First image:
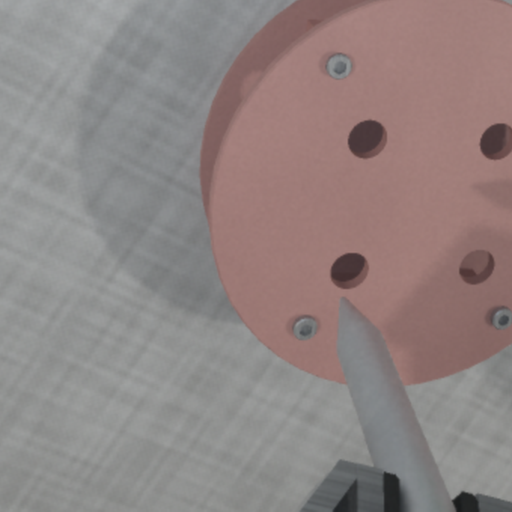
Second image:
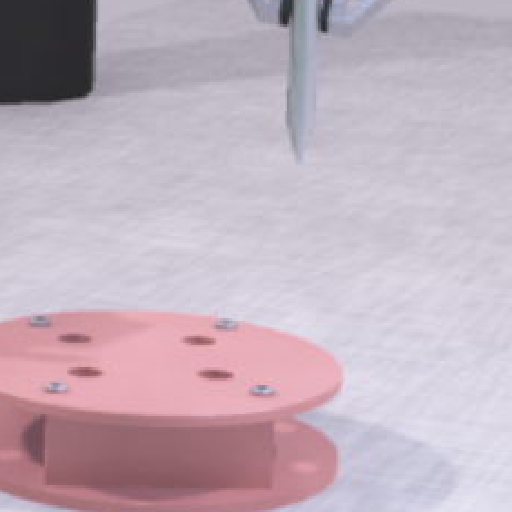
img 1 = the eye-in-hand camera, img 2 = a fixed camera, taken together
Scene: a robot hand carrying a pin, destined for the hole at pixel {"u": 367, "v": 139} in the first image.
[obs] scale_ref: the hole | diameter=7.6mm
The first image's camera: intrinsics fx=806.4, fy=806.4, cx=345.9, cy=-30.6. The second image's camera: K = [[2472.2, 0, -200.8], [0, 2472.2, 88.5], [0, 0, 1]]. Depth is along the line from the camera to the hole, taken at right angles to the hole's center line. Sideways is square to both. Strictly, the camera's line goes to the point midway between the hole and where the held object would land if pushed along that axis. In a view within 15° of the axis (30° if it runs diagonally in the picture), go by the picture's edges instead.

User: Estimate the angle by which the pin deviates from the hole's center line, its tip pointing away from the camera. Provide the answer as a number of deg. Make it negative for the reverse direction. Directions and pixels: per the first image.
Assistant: -1.8
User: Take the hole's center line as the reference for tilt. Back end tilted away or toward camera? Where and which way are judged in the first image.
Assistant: away
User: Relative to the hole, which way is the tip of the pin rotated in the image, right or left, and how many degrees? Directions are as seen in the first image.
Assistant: Right, 2.3 degrees
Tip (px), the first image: (342, 299)
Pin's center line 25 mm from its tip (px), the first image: (401, 457)
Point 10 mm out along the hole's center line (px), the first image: (384, 162)
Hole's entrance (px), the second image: (215, 374)
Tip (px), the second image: (298, 163)
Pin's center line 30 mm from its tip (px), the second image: (305, 17)
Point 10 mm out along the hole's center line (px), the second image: (216, 327)
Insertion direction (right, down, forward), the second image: [-0.01, 0.99, 0.16]
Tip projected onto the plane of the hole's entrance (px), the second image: (289, 370)
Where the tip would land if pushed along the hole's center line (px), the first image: (281, 158)
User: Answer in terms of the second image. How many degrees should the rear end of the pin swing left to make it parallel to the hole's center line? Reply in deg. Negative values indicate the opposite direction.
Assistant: +0.4
